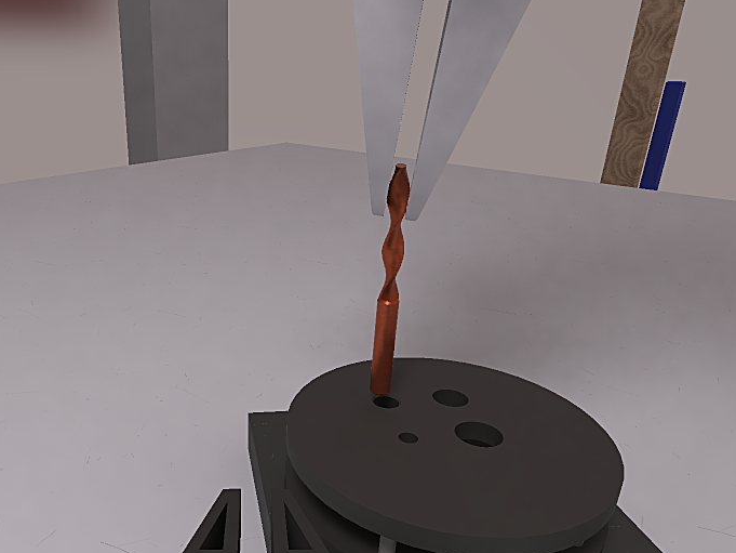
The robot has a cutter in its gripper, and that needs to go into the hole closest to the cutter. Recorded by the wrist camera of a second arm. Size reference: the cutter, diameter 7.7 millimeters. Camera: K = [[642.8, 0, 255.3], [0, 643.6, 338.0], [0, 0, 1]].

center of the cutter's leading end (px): [379, 391]
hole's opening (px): [386, 401]
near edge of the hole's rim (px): [385, 407]
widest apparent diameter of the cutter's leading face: 16 px
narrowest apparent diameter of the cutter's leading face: 8 px
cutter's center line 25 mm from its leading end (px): [385, 331]
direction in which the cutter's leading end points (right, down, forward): [0.00, 0.90, 0.43]
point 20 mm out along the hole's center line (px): [391, 354]
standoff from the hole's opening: 4.2 mm
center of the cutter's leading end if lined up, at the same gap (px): [387, 391]
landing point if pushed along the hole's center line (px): [378, 400]
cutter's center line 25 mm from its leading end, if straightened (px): [385, 331]
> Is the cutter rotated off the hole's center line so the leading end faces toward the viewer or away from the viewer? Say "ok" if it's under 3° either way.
ok
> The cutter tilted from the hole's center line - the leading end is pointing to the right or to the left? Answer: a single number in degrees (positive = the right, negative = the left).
0
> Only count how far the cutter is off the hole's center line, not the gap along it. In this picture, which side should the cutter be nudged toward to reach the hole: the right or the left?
It should be nudged toward the right.
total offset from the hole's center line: 2.9 mm
